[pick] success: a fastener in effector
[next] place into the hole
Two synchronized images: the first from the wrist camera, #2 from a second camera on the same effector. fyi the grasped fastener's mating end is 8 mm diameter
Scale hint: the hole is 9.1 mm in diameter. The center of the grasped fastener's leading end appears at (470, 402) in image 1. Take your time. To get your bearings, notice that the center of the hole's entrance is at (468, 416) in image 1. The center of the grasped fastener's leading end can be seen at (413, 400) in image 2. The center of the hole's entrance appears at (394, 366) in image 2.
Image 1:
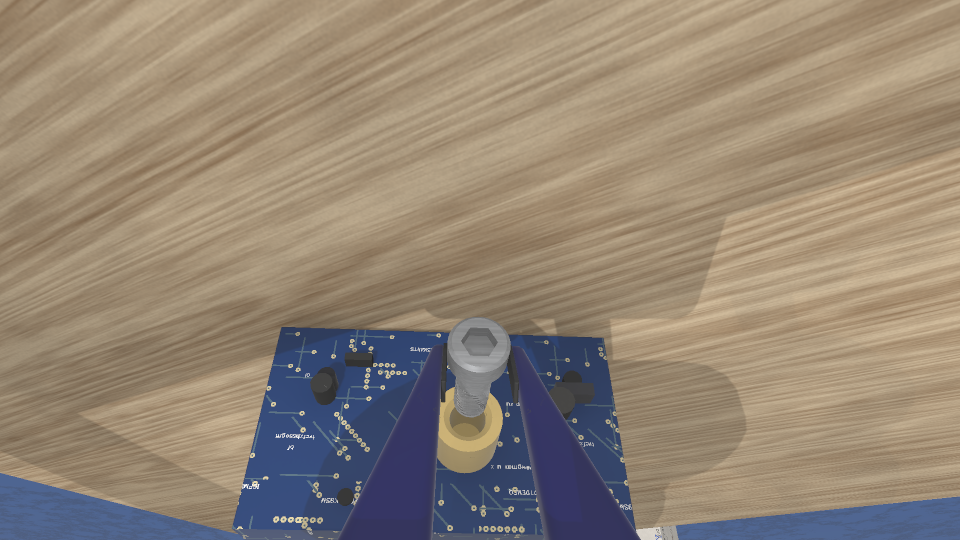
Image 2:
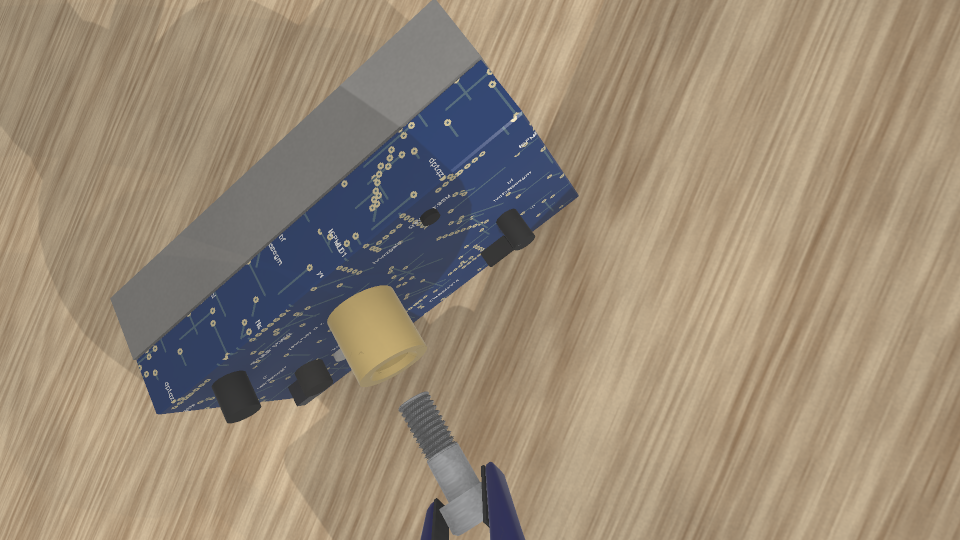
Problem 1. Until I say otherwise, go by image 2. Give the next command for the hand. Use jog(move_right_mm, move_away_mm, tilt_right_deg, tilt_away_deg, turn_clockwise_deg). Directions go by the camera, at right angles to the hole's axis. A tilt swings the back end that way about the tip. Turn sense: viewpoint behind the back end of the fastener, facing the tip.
jog(0.0, 0.0, 0, 0, 0)
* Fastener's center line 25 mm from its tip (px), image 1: (478, 350)
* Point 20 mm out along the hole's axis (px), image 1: (473, 381)
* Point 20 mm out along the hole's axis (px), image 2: (437, 444)
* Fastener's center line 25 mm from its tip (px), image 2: (471, 504)
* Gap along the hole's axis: 9.0 mm
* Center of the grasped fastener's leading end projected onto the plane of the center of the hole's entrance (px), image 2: (394, 366)
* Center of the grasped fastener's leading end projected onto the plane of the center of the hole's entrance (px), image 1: (468, 416)
